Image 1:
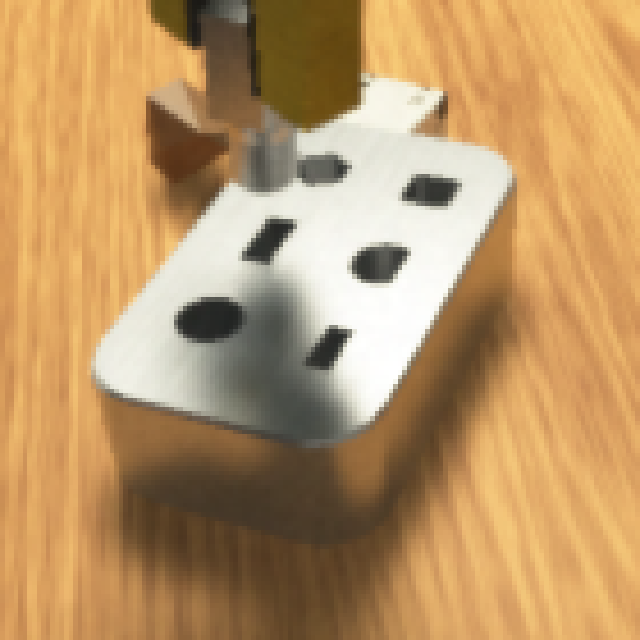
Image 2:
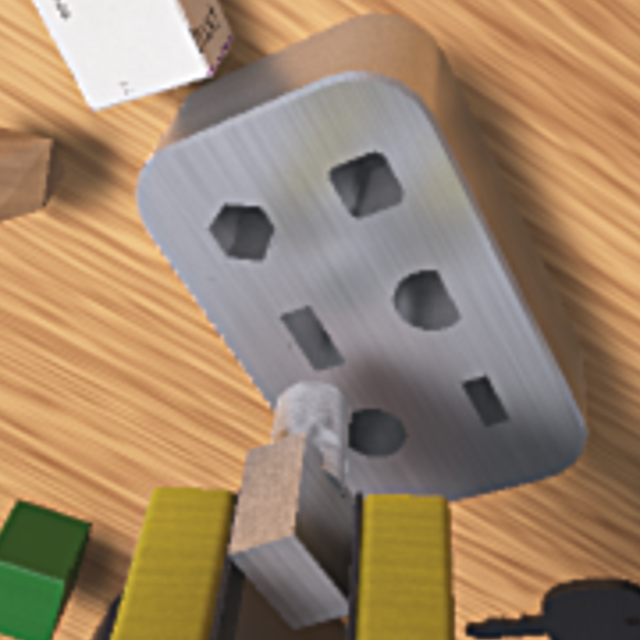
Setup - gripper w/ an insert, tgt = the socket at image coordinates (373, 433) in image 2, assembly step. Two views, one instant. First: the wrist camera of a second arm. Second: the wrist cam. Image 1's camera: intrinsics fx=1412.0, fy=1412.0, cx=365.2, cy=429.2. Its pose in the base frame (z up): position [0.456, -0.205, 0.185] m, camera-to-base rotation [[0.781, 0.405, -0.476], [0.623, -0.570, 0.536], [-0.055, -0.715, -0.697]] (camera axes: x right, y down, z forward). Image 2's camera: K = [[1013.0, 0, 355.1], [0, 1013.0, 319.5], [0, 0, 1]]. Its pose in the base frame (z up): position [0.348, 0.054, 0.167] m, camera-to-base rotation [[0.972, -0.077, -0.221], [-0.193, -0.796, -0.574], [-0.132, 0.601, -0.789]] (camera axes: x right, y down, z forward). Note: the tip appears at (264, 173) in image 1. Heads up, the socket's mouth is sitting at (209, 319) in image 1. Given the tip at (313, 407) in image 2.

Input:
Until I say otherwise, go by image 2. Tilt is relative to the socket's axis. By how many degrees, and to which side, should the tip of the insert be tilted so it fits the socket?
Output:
5° to the right

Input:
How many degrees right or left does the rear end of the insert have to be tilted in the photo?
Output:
5° left.

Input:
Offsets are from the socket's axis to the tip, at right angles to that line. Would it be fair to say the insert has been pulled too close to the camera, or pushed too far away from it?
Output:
pulled
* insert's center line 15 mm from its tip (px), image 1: (260, 103)
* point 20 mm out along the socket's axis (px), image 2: (360, 510)
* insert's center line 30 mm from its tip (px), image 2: (297, 547)
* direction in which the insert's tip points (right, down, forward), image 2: [0.04, -0.60, 0.80]
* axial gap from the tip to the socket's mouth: 16.9 mm
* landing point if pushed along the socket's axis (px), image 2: (328, 345)
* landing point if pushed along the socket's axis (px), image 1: (274, 248)
